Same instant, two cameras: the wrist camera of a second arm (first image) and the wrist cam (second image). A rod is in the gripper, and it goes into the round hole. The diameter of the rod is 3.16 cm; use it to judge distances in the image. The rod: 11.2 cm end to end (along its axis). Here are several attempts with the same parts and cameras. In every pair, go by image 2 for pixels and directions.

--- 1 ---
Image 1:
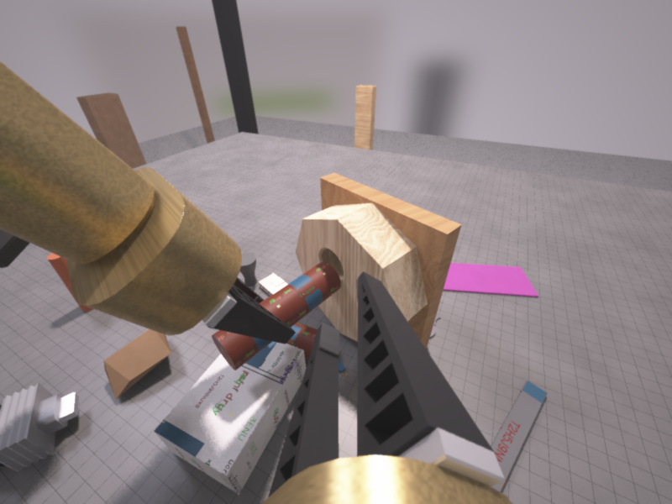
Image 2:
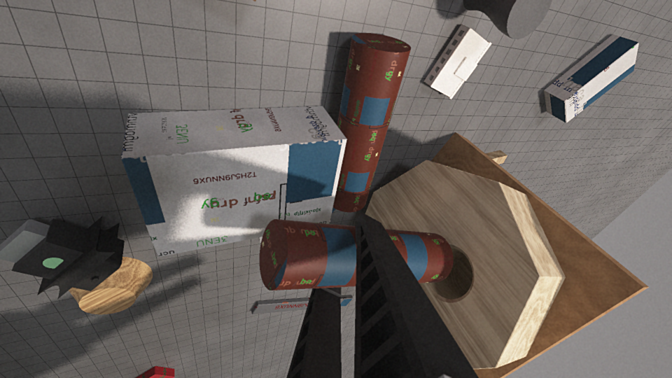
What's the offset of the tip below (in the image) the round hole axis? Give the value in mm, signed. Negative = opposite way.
-9
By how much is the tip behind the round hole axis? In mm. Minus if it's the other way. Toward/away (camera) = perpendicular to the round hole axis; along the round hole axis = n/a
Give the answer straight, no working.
8
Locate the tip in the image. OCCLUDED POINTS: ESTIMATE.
(432, 257)
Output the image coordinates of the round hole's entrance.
(446, 272)
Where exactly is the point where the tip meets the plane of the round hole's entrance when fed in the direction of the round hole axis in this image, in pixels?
(434, 257)

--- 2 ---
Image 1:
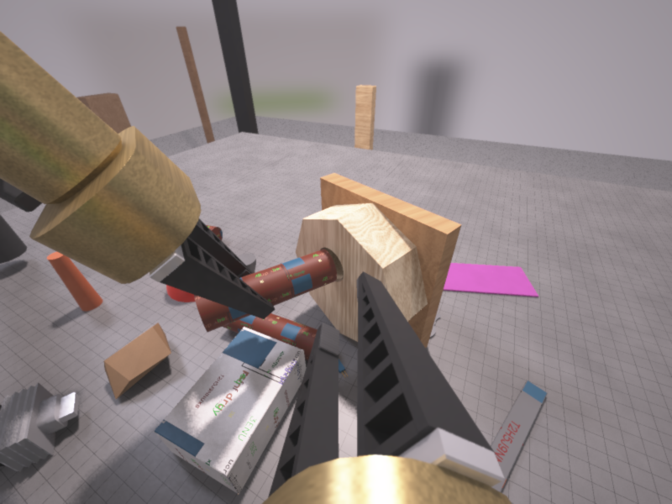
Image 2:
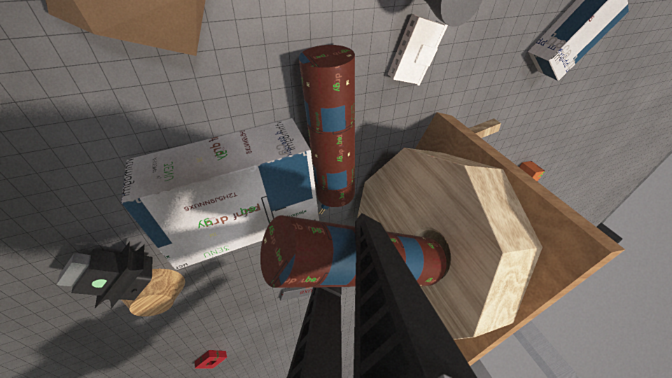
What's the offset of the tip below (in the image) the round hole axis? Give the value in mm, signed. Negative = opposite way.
4
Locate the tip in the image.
(424, 261)
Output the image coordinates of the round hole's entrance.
(428, 253)
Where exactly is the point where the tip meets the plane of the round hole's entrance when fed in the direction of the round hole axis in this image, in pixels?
(430, 260)

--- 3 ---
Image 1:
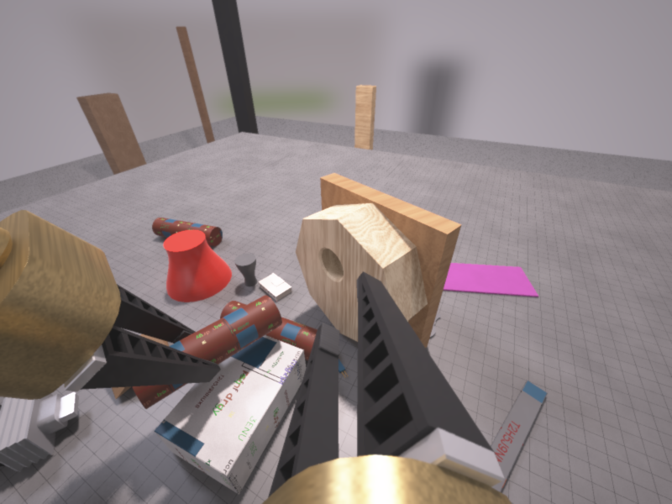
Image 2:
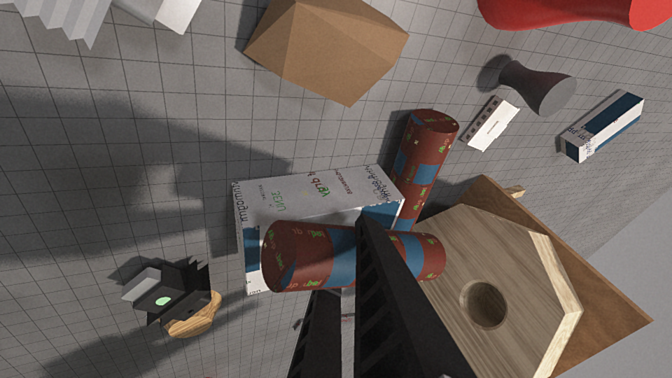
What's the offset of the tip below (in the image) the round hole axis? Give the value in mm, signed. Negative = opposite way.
-32
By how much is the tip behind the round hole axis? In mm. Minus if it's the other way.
6
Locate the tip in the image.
(424, 256)
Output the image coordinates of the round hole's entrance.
(482, 304)
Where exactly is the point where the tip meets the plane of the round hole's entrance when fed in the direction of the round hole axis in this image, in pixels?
(469, 260)

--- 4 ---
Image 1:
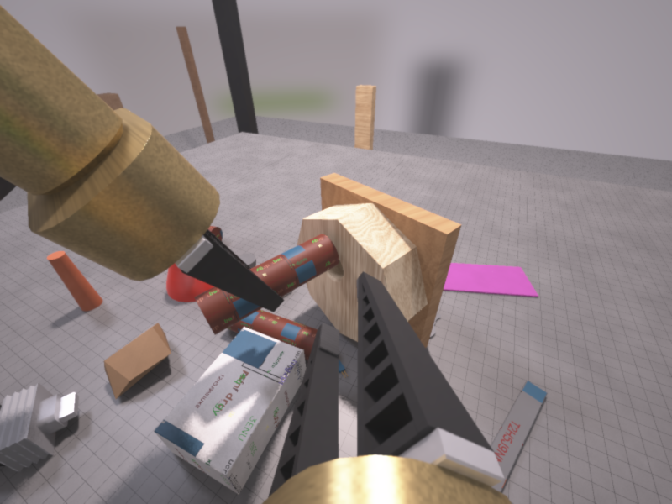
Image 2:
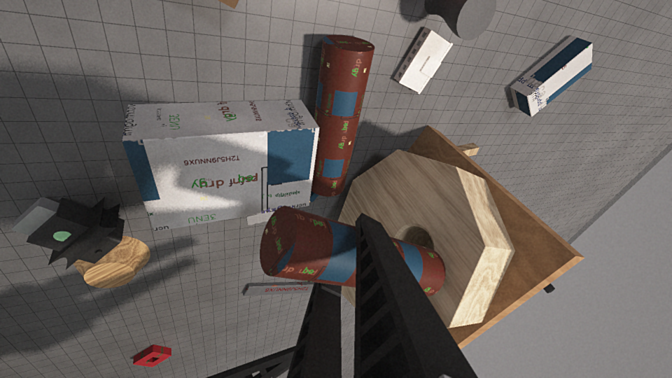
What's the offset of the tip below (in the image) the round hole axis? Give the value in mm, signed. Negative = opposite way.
15
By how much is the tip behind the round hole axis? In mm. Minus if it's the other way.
-12
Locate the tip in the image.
(424, 271)
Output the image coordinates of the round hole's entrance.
(412, 248)
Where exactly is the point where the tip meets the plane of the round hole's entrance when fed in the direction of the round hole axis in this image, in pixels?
(426, 271)

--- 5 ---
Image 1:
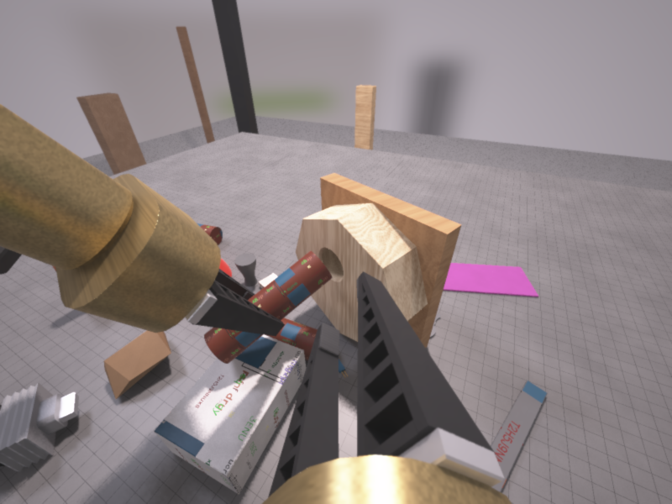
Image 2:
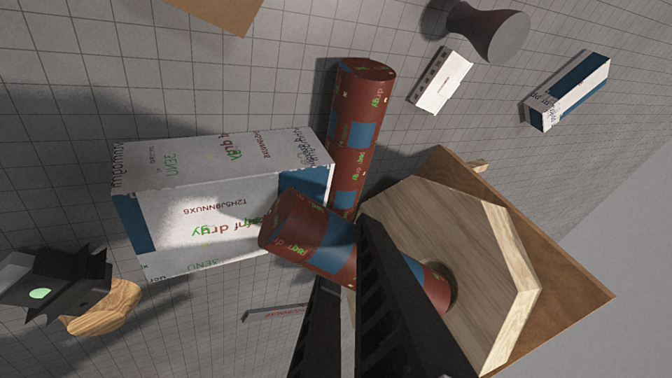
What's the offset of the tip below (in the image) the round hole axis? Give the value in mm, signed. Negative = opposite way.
6
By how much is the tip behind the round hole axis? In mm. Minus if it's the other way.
-3
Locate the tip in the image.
(428, 296)
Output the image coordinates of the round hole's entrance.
(432, 285)
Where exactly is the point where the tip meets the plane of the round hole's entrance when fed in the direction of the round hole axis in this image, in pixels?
(438, 295)

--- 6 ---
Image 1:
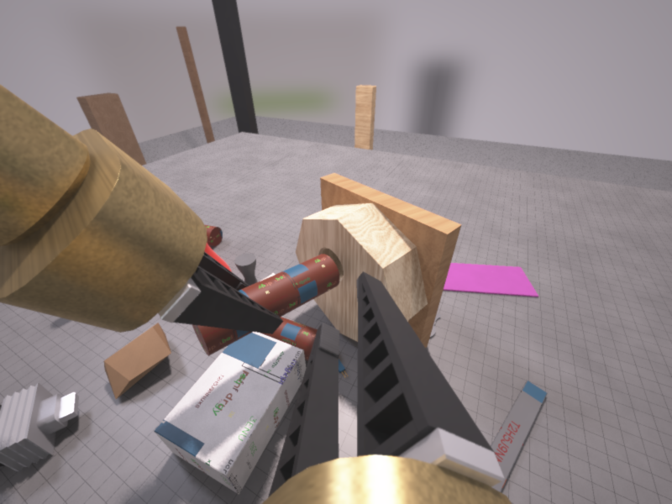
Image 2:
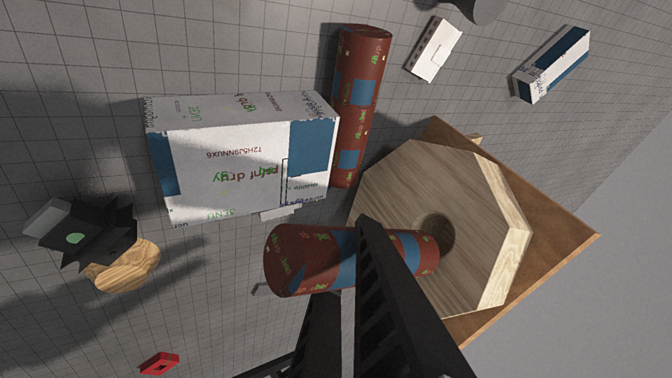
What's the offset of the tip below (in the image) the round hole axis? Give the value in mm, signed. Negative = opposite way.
13
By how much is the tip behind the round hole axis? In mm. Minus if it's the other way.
3
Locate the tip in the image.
(418, 252)
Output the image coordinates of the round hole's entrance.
(431, 235)
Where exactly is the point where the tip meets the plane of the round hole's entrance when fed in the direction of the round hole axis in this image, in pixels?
(428, 253)
